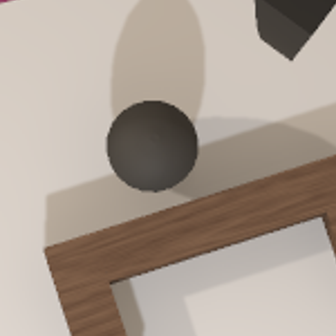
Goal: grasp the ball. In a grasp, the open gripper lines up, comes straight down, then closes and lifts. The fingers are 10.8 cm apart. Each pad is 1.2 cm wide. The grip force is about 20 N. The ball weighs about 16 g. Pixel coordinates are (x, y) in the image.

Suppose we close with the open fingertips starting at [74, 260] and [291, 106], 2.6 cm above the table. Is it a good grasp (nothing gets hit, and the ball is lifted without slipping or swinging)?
No
